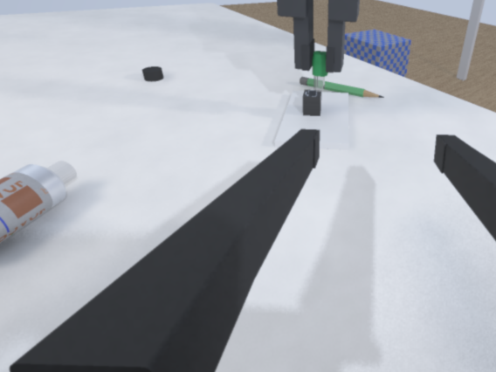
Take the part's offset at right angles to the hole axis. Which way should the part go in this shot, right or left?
It should go left.

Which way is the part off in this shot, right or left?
It's off to the right.

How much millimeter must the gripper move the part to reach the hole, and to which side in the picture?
7.3 mm to the left
